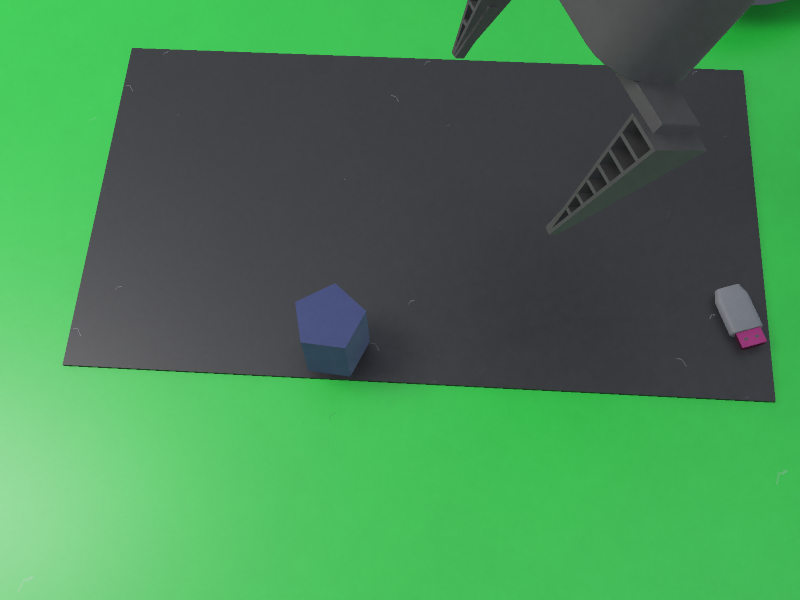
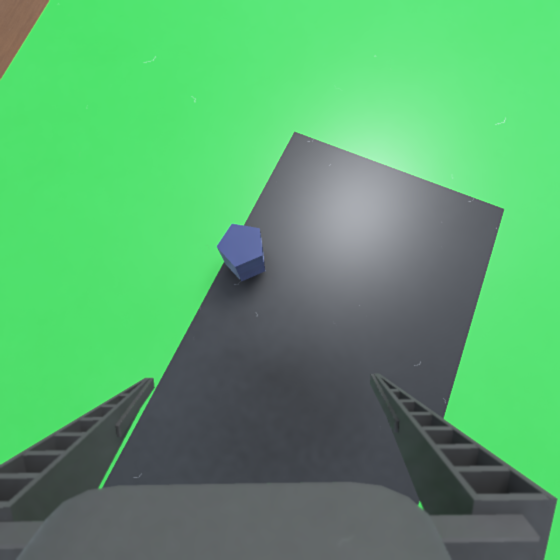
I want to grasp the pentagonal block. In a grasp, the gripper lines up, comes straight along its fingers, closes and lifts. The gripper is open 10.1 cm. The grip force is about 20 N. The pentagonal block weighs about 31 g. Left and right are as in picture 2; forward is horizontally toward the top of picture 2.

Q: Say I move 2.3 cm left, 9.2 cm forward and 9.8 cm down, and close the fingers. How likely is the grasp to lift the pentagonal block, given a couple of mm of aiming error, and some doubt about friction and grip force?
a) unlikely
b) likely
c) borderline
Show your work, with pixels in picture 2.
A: Open fingertips: [184, 266] and [303, 263]
Their height above the table: 1.3 cm
Way in: clear.
The fingers overlap it by 2.6 cm from their tips.
Width at the pads: 3.1 cm
Once gripped, the pads press on it about 20° from head-on.
Weight: about 31 g
Center of mass: [244, 253]
The pads can hold that.
Answer: b

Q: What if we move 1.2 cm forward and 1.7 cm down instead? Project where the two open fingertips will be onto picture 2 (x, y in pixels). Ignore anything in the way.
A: [169, 358] and [359, 355]

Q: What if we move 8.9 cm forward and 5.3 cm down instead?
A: [197, 249] and [340, 246]
